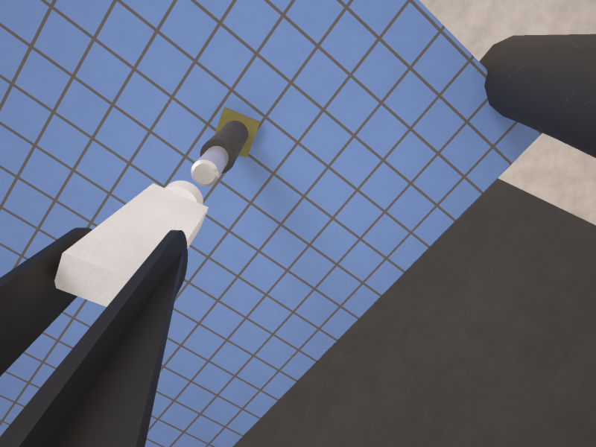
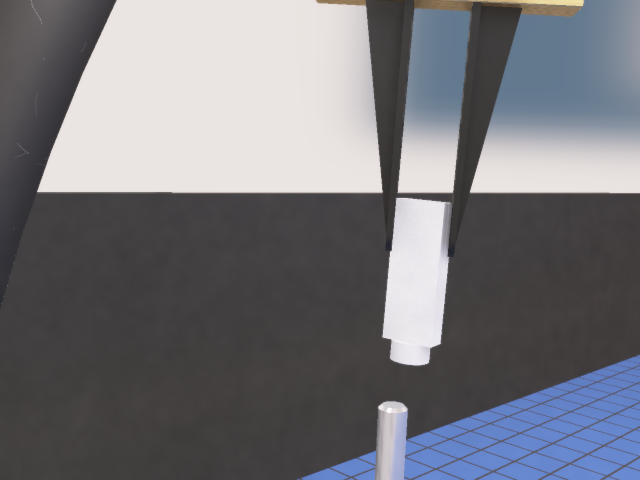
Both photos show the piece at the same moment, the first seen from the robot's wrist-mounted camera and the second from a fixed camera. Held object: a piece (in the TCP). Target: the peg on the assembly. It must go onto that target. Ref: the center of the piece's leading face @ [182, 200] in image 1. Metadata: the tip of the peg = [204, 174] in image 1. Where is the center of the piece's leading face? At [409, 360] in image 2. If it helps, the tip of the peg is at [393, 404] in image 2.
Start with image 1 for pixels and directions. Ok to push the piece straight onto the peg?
Not yet. Swing the piece's rear end 2 deg right, pivoting on its leading end. Move the piece 7.0 mm right and 7.5 mm up in the image. Then guide it straight on.
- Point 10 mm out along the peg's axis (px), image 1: [200, 178]
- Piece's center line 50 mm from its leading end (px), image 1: [145, 242]
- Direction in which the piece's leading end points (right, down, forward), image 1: [0.00, -0.37, 0.93]
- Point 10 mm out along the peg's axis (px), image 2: [394, 385]
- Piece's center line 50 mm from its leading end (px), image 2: [418, 263]
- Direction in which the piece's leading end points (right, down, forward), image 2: [-0.08, 0.99, 0.11]
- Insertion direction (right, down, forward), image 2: [-0.04, 0.99, 0.10]
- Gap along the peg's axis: 21.7 mm
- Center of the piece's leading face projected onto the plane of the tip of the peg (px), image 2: [407, 401]
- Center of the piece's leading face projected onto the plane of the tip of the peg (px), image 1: [192, 187]
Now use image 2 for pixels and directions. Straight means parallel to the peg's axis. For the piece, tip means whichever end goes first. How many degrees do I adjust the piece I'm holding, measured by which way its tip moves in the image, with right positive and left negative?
2°
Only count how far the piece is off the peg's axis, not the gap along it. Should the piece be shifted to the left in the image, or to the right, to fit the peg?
It should be shifted to the left.
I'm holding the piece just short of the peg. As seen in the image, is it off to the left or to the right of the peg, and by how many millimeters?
To the right, 6.9 mm
